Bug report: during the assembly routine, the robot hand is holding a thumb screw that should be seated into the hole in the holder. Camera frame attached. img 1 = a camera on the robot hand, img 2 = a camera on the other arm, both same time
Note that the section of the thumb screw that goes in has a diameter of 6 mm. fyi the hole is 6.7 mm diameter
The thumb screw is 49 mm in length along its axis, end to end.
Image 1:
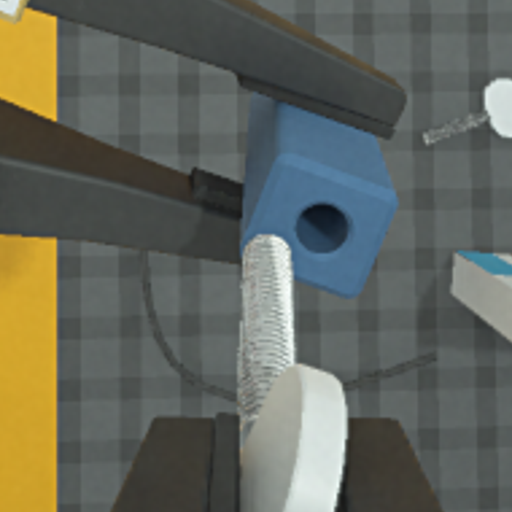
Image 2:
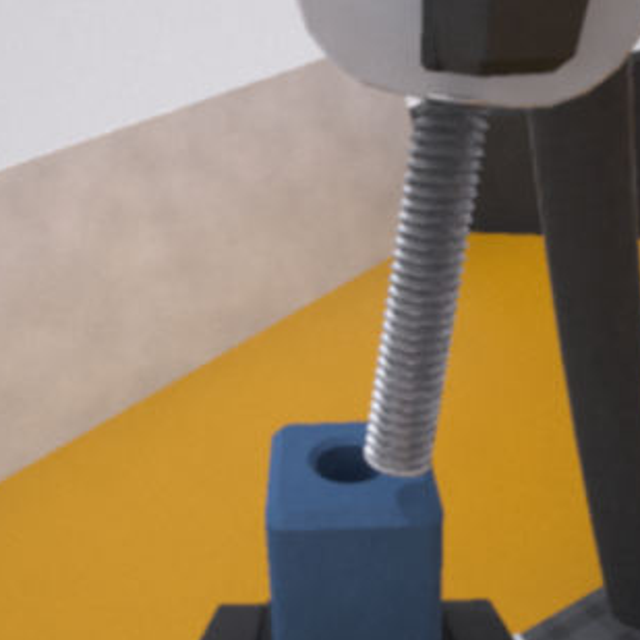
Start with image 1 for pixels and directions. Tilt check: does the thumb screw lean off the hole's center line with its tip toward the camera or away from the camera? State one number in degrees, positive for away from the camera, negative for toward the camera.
-9
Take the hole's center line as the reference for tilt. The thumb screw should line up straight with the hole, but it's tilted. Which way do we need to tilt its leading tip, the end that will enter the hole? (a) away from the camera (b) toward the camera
a
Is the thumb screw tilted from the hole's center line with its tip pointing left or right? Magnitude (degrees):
right, 1 deg
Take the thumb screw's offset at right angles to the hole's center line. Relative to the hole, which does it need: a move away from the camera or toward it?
toward
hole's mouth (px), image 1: (322, 230)
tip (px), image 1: (267, 254)
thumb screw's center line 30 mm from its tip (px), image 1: (266, 429)
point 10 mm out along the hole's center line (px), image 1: (327, 264)
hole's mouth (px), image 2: (349, 458)
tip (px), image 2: (397, 459)
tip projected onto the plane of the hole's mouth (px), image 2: (397, 494)
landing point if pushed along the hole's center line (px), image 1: (267, 242)
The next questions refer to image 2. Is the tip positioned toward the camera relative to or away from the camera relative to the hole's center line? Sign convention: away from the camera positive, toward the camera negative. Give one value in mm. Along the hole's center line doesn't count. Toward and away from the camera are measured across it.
-6
